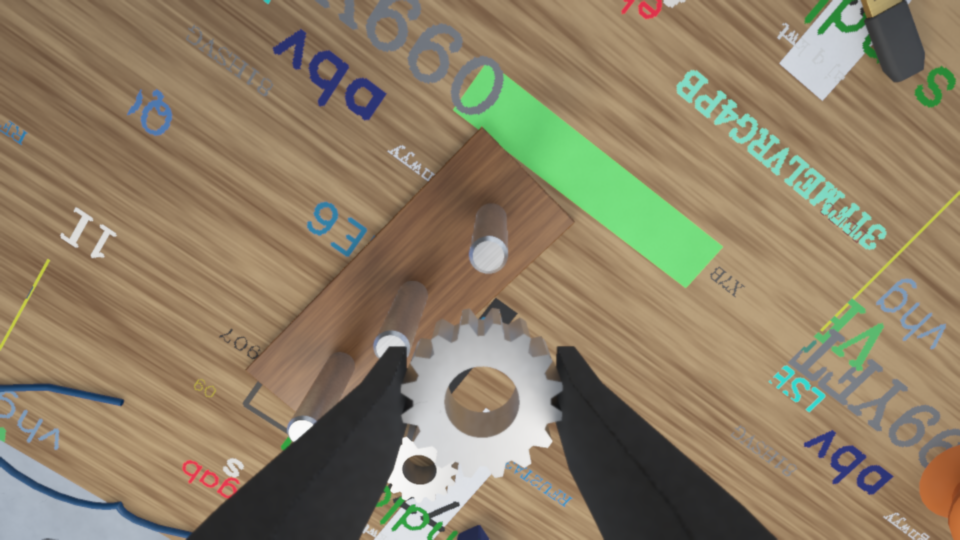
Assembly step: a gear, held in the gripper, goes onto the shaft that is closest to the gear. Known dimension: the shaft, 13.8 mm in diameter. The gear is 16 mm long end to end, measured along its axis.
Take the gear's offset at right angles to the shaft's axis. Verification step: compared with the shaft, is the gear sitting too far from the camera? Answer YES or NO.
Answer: YES

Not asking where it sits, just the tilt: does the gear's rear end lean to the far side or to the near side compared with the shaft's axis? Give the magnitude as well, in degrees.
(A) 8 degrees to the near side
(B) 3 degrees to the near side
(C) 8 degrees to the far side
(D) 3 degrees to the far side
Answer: A

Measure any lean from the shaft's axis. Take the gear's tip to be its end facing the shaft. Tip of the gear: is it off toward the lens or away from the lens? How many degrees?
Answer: Away from the lens, 8°
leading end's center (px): (481, 379)
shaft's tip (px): (488, 256)
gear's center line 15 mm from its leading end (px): (481, 401)
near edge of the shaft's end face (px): (489, 241)
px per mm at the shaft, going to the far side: 2.7
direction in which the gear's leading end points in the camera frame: [0.00, -0.18, 0.98]
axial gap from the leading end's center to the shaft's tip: 69.6 mm
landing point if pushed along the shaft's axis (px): (487, 290)
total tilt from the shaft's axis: 8 degrees
